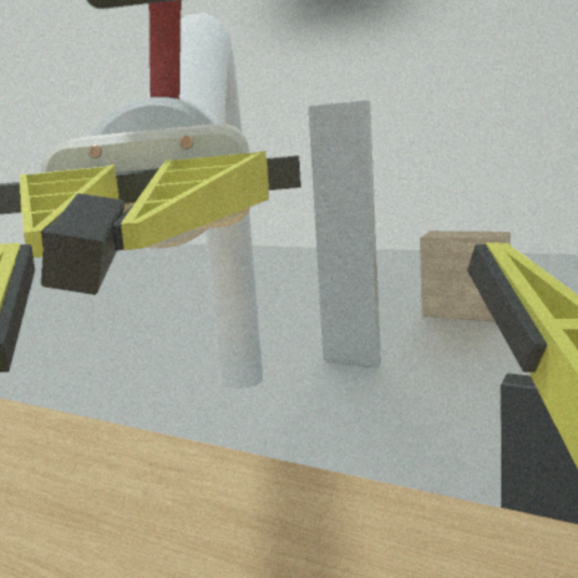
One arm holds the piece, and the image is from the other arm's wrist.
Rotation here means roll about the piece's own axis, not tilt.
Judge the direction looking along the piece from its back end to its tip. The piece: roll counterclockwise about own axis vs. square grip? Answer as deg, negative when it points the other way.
14.3
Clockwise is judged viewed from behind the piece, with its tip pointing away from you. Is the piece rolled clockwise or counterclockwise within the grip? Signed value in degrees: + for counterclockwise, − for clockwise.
14.3
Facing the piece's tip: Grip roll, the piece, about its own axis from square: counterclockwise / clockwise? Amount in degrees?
14.3 degrees clockwise
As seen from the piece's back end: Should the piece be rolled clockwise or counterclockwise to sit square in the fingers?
Clockwise
